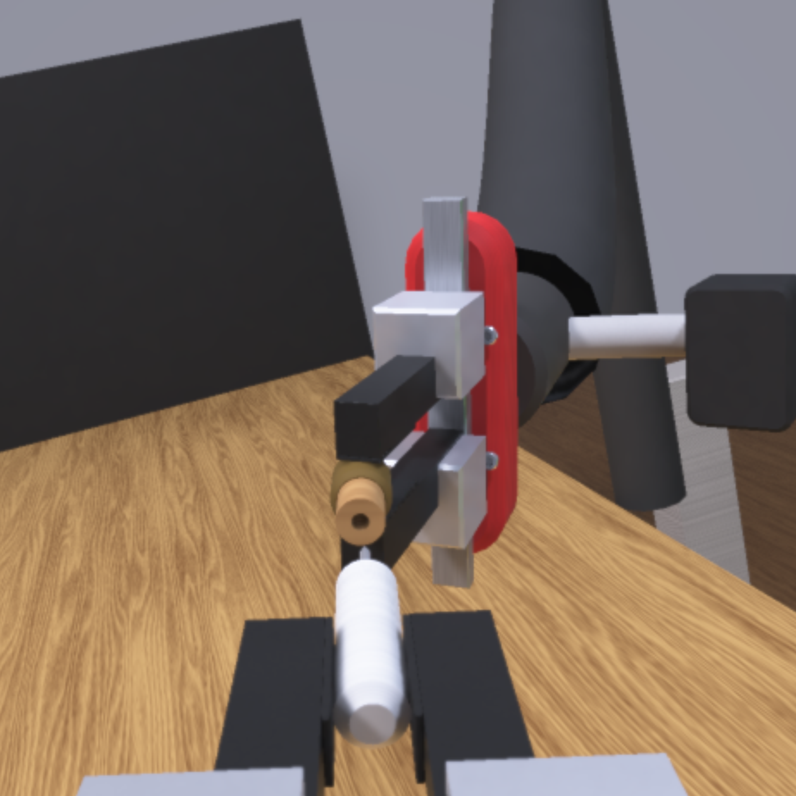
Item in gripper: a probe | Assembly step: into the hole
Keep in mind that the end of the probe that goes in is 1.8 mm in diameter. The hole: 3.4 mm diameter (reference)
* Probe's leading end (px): [364, 547]
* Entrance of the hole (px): [360, 522]
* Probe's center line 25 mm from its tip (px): [367, 615]
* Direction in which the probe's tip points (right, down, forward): [0.00, -0.23, 0.97]
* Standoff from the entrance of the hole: 9.5 mm
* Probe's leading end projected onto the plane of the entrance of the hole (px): [365, 525]
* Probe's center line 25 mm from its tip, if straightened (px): [363, 616]
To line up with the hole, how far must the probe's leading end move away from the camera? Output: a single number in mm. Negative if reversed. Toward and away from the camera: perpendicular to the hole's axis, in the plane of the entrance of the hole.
-0.7
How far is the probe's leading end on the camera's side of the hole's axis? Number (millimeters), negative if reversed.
-0.7
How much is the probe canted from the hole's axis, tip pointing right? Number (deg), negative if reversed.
-1
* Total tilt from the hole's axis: 1 degree
